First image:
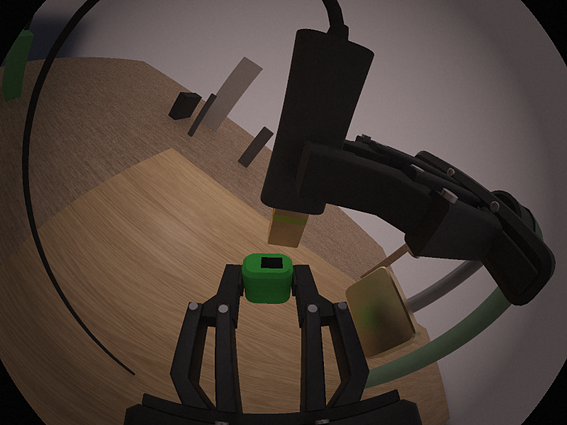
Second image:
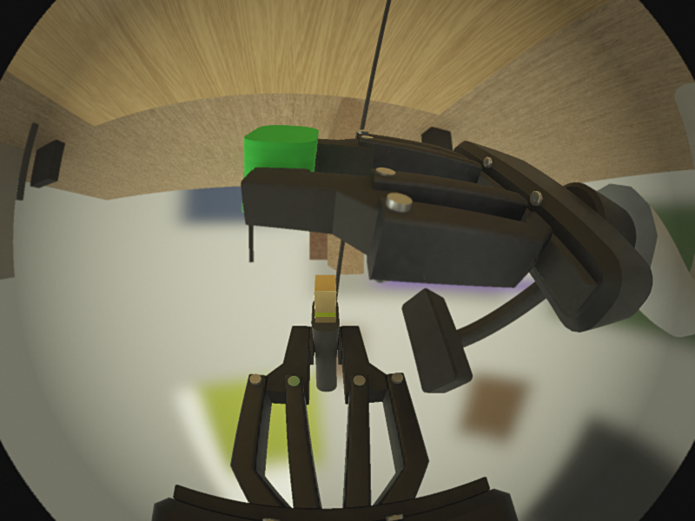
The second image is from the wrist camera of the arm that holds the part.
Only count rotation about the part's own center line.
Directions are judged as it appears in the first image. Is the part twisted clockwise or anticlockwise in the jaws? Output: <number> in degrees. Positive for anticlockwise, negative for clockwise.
0
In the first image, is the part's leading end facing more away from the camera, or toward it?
Away
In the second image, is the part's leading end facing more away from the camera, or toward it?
Toward
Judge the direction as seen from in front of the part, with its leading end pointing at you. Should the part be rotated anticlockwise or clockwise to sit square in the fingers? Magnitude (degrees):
0°
